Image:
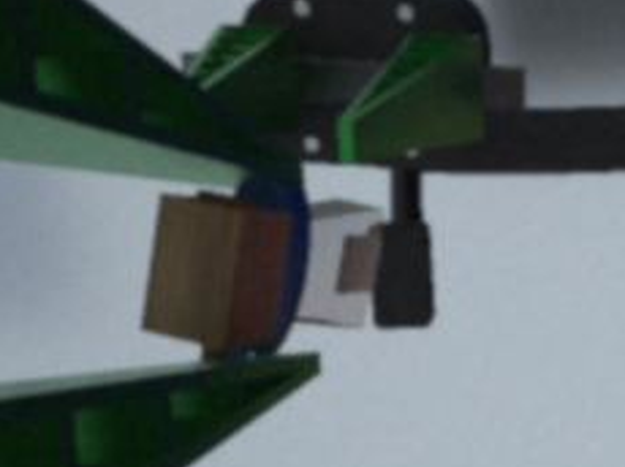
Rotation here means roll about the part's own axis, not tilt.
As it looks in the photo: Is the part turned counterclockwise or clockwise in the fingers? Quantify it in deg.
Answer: clockwise, 16°
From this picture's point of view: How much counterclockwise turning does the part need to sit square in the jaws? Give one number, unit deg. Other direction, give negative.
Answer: 16
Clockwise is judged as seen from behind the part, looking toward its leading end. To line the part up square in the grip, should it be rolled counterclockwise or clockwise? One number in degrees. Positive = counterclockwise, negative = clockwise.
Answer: 16
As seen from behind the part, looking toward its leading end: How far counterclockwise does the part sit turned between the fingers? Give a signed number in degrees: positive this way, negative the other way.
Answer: -16
